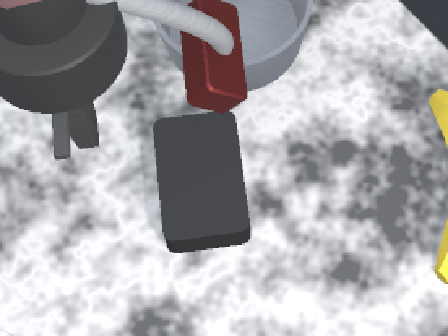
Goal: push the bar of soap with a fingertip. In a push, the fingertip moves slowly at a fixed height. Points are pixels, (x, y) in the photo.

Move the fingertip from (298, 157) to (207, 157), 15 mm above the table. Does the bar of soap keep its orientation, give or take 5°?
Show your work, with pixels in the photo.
In the photo, it goes mostly left.
The center of mass is at (201, 180).
The push's line passes above the center of mass.
Pushing left, above the center of mass, turns it counterclockwise.
Answer: No.
